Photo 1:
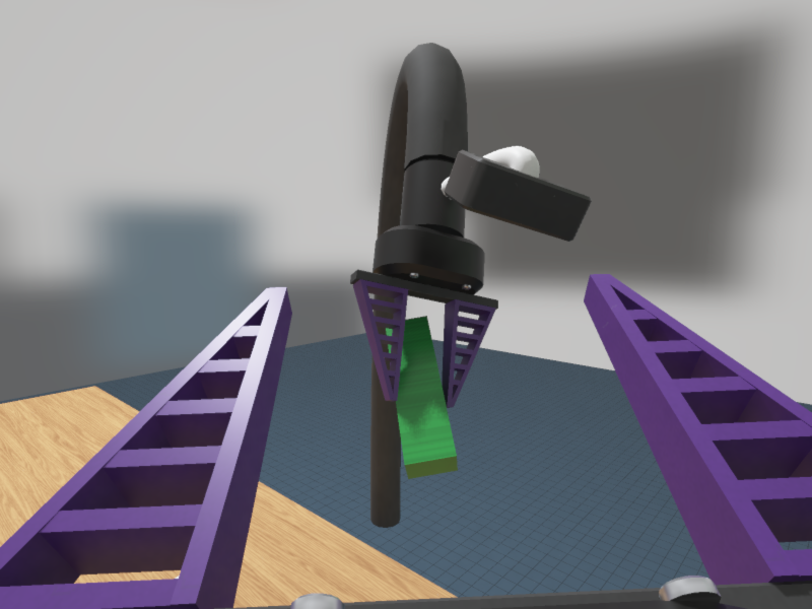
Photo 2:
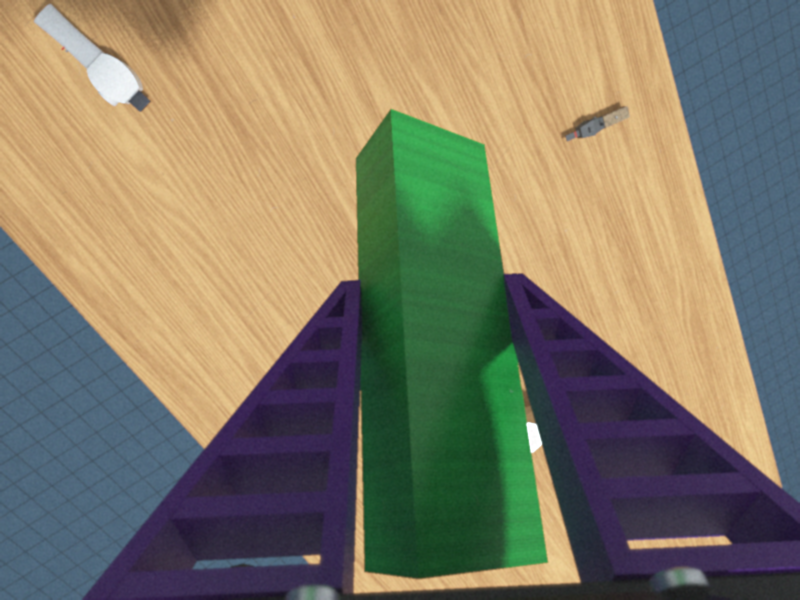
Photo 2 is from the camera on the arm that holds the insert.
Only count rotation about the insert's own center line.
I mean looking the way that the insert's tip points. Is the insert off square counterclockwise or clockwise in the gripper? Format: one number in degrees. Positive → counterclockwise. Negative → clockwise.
-30
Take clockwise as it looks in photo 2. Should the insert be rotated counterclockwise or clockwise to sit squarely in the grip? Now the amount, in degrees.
Counterclockwise, 30°
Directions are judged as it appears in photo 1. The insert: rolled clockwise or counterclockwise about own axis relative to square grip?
Counterclockwise
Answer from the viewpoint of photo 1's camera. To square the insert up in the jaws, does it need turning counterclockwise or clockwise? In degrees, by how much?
Clockwise, 30°
